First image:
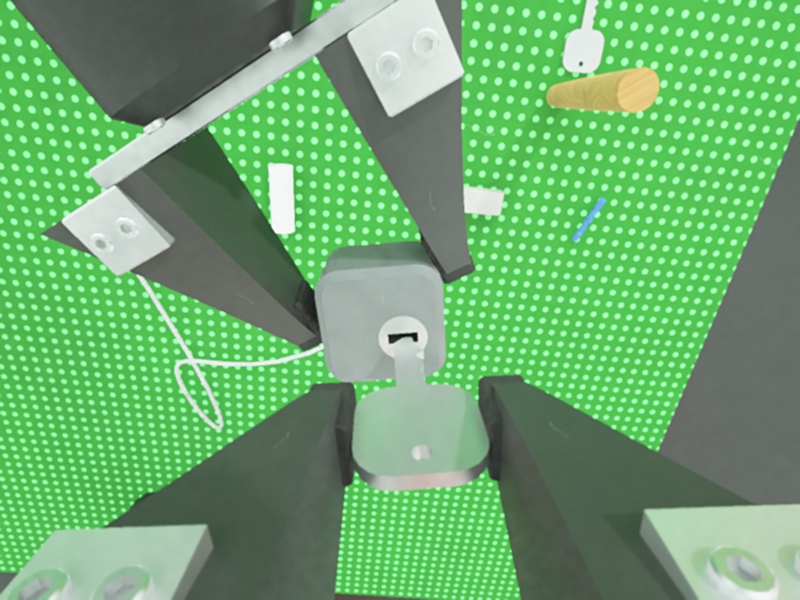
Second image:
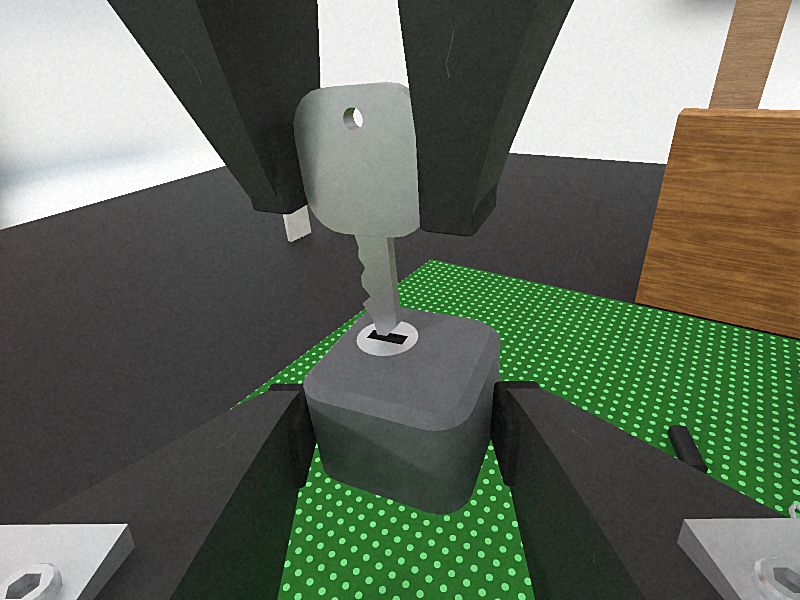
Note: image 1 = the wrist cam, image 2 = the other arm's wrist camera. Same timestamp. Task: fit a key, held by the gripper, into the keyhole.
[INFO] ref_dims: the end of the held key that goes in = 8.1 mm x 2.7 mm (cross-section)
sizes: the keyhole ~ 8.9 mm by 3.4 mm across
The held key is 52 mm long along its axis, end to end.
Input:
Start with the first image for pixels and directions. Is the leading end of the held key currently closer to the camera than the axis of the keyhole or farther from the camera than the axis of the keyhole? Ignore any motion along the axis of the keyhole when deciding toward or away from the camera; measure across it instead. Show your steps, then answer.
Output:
The first image: tip at (407, 341), keyhole at (403, 338)
The second image: tip at (384, 332), keyhole at (387, 337)
Let g be the gap along the axis, d the offset away from the first image's camera, and s the offset to the right in the first image
s ≈ 1.2 mm
In the first image it looks 1.1 mm out along the axis: 0.47 g + 0.88 d - 0.01 s = 1.1
In the second image it looks 1.2 mm out along the axis: 0.83 g + 0.49 d + 0.28 s = 1.2
Solving: g = 0.4 mm, d = 1.0 mm
Answer: farther
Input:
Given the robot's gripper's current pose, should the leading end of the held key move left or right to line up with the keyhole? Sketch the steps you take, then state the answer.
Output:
Tip at (407, 341), keyhole at (403, 338)
Gap along the axis ≈ 0.5 mm
Pushed straight in, it lands at (407, 340)
Its miss has a component of 4.1 px right
Scale that way ≈ 3.43 px/mm
Offset = 4.1 / 3.43 = 1.2 mm
Answer: left
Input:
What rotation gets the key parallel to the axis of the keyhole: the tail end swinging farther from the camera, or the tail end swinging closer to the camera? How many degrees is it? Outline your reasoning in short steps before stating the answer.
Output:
If it were straight, the key would be seen about 29° from end-on
It's seen about 30° from end-on
Its tail end leans 30 - 29 = 1° farther from the camera, so its tip points closer to the camera
Answer: 1° closer
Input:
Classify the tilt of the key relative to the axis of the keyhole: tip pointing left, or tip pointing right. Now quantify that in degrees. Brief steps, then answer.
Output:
Tip at (407, 341)
50 mm back along its center line: (423, 474)
If it were straight, that would be at (416, 469)
The difference has a component of 7.1 px right
At about 5.29 px/mm, that's 7.1 / 5.29 = 1.3 mm
Its tail end leans asin(1.3 / 50) = 1° that way, so its tip points left
Answer: 1° left
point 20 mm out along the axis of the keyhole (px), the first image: (405, 376)
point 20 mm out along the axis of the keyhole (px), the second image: (378, 257)
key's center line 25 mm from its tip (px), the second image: (371, 228)
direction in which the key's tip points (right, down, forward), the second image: [0.09, 0.88, 0.46]
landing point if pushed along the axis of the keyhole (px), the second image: (384, 333)
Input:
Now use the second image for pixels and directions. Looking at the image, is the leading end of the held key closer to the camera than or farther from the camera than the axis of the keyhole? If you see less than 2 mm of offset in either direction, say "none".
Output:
none
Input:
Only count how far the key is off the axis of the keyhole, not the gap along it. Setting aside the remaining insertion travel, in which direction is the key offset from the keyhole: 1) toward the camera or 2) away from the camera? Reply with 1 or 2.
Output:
2
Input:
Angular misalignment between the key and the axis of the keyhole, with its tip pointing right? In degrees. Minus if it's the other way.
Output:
1
